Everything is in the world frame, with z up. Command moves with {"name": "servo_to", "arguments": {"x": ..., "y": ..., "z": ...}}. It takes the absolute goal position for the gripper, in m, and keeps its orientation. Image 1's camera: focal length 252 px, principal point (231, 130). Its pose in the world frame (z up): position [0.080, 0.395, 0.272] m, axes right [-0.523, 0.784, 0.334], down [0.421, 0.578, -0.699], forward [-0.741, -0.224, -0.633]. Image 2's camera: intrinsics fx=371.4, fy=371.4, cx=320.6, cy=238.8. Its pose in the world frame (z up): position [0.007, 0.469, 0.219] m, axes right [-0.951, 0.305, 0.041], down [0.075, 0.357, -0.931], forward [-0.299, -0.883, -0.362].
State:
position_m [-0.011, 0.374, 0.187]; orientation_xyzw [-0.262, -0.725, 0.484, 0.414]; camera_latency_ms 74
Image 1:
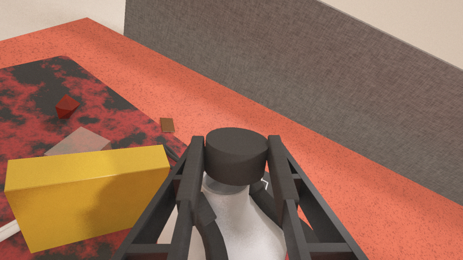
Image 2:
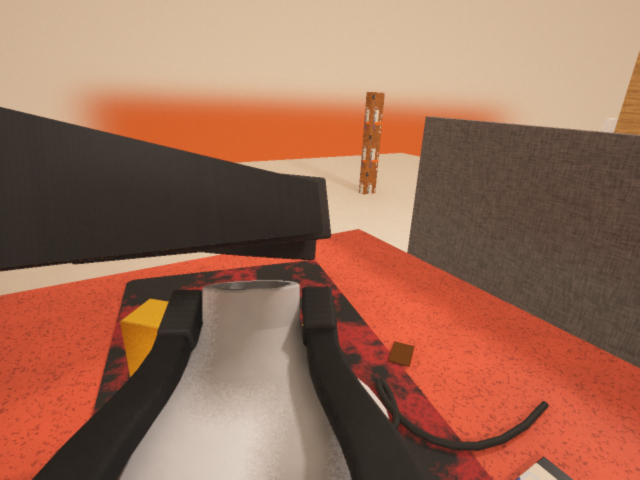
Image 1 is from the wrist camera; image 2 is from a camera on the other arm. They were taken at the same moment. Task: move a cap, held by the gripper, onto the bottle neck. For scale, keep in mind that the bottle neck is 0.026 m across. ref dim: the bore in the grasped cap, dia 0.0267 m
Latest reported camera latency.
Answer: 74 ms

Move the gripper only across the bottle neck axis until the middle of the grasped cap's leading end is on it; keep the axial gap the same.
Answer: {"name": "servo_to", "arguments": {"x": -0.010, "y": 0.370, "z": 0.185}}
